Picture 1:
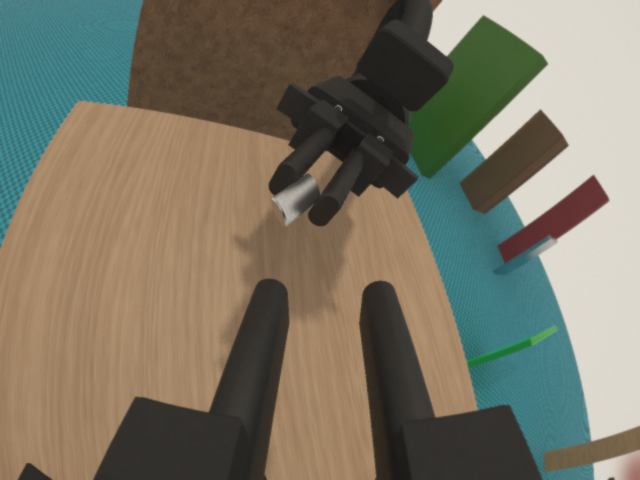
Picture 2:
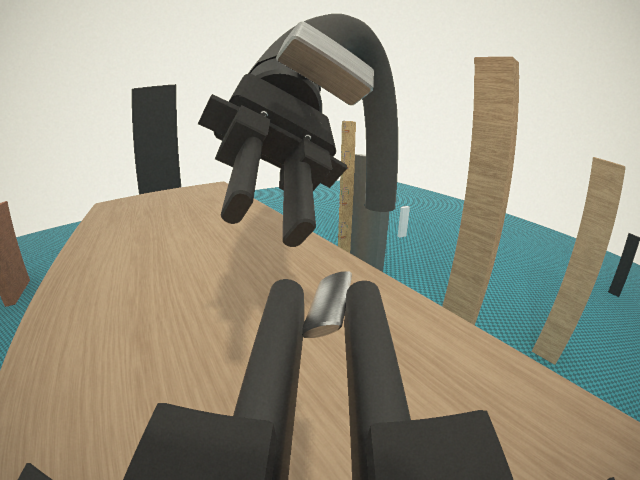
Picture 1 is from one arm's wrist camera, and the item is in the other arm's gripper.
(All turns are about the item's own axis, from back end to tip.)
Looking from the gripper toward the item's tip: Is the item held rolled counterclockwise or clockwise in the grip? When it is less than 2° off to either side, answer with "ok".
counterclockwise
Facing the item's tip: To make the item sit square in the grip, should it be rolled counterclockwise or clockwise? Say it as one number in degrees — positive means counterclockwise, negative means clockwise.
30
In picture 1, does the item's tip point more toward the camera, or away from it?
toward
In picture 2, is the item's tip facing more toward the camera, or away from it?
away
